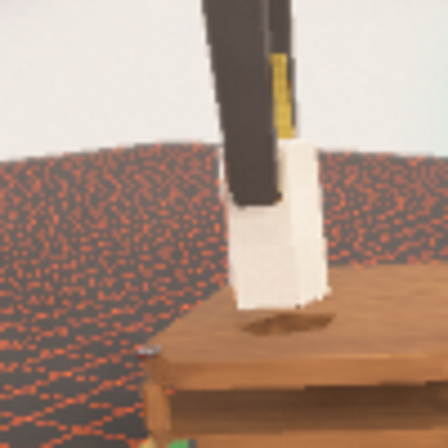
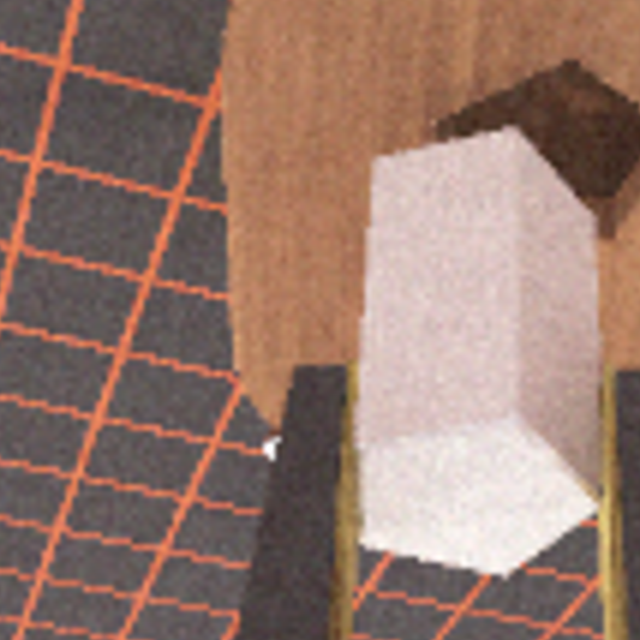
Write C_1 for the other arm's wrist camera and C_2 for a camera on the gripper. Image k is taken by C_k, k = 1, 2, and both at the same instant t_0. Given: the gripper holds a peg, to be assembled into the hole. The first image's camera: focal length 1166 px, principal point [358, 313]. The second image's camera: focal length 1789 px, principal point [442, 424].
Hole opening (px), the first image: [287, 322]
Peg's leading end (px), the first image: [277, 300]
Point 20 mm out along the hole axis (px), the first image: [277, 229]
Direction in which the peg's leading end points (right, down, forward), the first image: [0.08, 0.97, 0.21]
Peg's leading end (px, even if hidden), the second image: [473, 209]
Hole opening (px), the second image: [556, 161]
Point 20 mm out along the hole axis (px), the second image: [561, 325]
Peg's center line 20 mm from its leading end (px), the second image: [470, 383]
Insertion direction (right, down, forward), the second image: [0.02, -0.77, 0.63]
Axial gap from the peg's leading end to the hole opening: 6.4 mm
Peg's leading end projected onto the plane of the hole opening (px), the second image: [473, 159]
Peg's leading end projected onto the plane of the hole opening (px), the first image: [280, 331]
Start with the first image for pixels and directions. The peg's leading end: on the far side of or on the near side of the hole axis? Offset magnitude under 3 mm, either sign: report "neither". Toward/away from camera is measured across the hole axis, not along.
Near side
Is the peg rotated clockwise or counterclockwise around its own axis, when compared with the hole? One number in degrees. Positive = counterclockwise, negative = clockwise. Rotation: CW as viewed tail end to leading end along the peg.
-15
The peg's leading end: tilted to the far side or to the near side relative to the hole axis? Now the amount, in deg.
0 degrees
